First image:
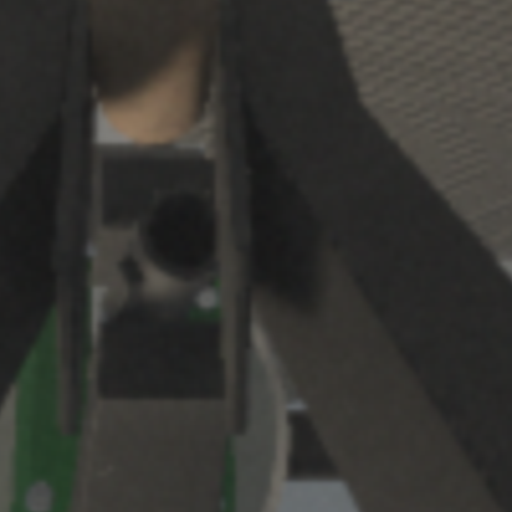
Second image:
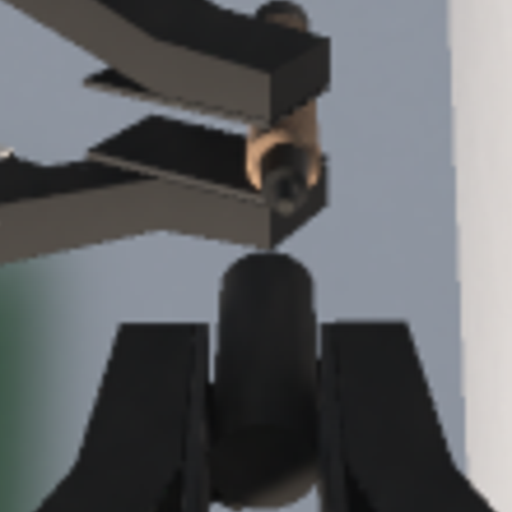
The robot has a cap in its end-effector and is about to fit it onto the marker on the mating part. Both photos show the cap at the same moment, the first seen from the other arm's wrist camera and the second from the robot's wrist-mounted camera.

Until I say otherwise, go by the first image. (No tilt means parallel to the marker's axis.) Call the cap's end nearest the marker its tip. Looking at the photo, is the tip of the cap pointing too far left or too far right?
It's pointing too far right.
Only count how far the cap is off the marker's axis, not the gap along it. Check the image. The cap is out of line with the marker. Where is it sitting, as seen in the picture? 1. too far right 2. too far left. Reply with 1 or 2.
1
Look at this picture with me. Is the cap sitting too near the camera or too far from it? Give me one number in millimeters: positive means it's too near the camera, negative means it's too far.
+2 mm
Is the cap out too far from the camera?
No
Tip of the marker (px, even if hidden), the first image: (153, 132)
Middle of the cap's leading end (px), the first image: (184, 230)
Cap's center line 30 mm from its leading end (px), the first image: (154, 289)
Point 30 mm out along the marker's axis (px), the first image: (153, 207)
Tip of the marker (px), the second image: (285, 207)
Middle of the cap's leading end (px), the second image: (267, 288)
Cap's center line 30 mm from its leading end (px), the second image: (263, 467)
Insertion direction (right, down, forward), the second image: [0.00, -0.31, 0.95]
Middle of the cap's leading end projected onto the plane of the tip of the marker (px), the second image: (267, 182)
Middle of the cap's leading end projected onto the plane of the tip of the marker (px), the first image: (189, 157)
